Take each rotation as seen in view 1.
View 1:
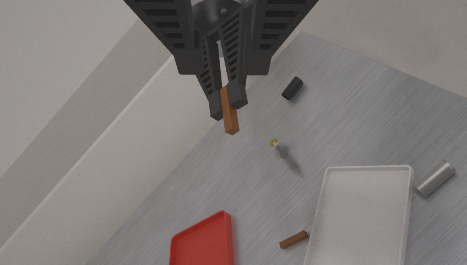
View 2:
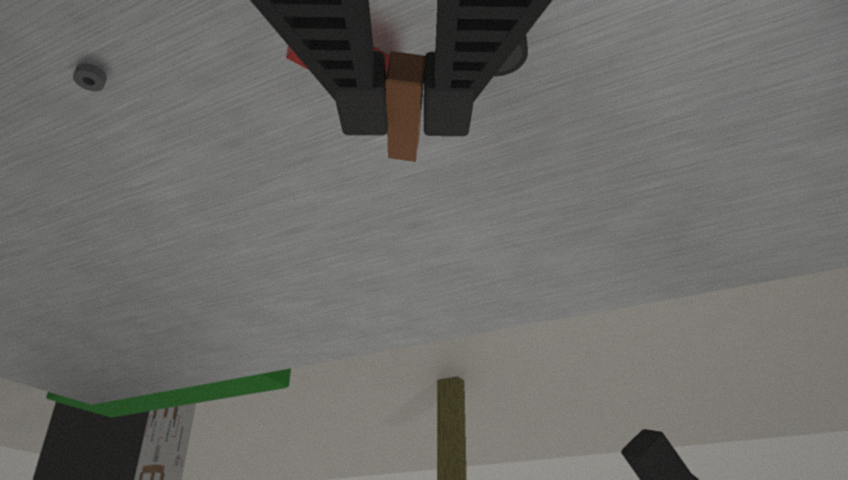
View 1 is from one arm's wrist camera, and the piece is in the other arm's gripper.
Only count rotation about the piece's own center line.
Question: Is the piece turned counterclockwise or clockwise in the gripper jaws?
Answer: counterclockwise
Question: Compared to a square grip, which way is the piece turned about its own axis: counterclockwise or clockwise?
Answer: counterclockwise
